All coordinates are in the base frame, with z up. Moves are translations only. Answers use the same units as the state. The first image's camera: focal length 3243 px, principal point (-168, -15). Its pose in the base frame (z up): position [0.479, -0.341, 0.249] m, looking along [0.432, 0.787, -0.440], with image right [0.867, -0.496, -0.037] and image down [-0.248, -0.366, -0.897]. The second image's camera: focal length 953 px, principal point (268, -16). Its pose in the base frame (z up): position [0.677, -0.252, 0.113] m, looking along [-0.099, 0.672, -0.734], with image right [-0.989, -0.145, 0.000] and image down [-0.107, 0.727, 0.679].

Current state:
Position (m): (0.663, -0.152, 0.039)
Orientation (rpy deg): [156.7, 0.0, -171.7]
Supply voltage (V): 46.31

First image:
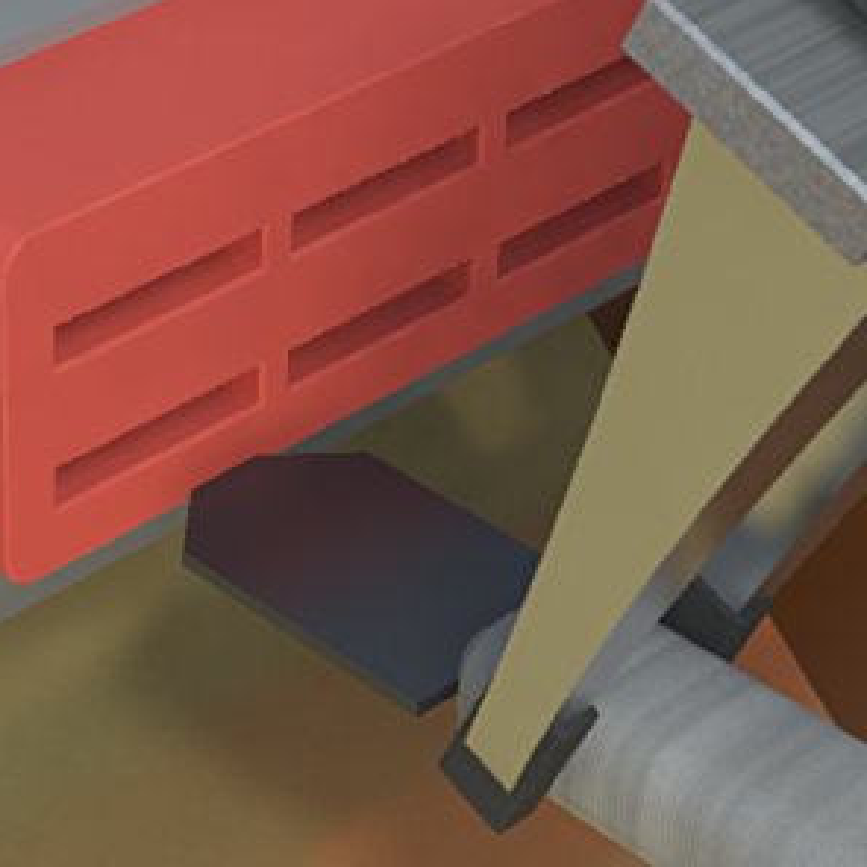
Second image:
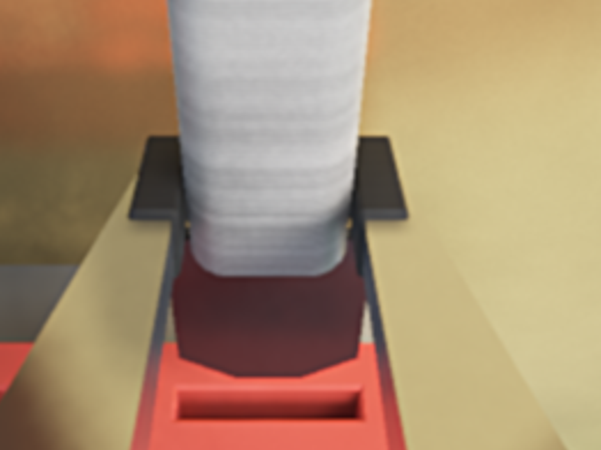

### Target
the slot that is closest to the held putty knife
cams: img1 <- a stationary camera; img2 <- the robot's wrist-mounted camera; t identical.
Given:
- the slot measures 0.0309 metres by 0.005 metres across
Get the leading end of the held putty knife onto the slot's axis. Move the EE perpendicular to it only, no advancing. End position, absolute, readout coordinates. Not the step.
(0.663, -0.152, 0.039)
